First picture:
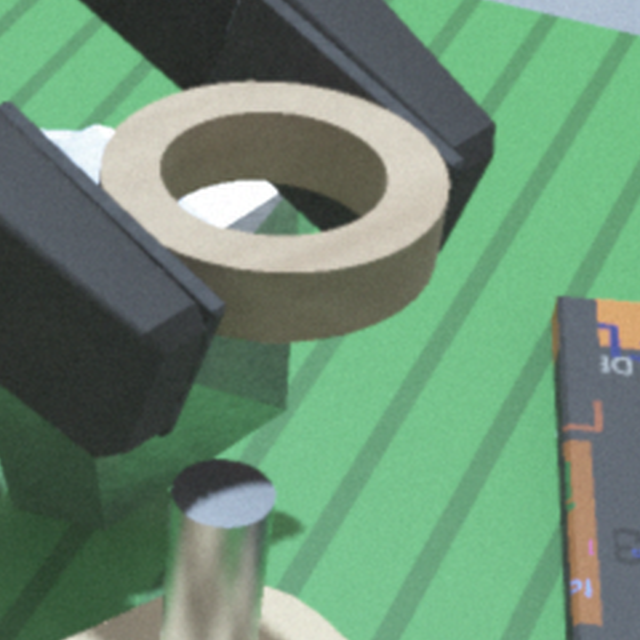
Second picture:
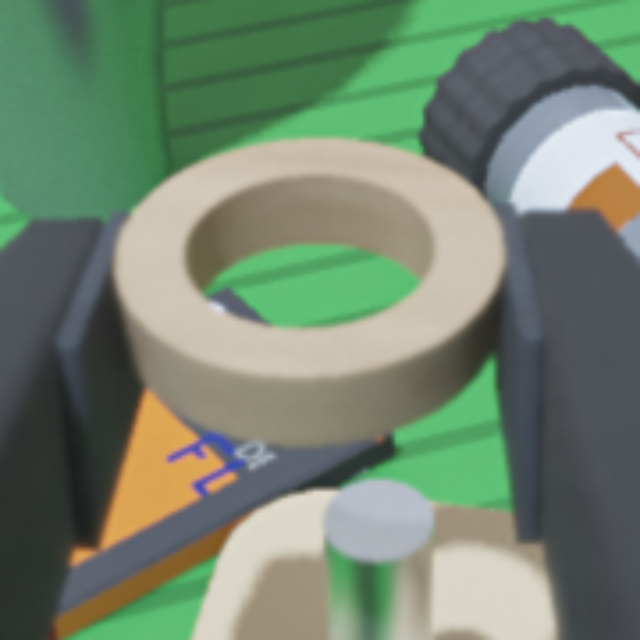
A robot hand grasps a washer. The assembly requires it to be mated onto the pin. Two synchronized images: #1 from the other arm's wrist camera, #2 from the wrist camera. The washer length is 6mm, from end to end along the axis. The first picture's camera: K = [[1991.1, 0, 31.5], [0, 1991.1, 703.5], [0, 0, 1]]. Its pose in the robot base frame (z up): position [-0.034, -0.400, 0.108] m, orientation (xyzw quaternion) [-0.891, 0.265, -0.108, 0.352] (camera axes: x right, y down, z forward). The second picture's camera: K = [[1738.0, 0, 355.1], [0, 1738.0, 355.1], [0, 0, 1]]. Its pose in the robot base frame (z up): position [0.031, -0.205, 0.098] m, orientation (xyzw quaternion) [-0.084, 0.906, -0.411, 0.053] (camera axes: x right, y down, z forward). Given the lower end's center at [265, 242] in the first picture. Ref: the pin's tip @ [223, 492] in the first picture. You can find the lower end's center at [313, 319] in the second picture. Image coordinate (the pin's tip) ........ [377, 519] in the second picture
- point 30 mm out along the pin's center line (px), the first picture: [253, 187]
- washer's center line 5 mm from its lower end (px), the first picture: [271, 187]
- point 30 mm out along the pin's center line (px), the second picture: [369, 219]
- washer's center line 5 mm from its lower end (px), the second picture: [310, 263]
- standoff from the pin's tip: 0.022 m
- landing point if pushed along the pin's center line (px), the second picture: [325, 534]
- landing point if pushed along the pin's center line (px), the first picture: [242, 462]
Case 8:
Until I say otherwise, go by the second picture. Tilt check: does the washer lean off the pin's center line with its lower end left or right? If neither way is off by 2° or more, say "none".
none
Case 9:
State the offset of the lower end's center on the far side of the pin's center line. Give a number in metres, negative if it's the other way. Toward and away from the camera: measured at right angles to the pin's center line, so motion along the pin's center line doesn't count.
-0.001
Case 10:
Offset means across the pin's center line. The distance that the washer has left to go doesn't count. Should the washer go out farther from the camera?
Yes
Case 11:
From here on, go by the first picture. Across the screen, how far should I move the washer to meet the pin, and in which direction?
1 mm to the left
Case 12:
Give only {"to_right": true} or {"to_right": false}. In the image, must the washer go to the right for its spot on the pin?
{"to_right": false}
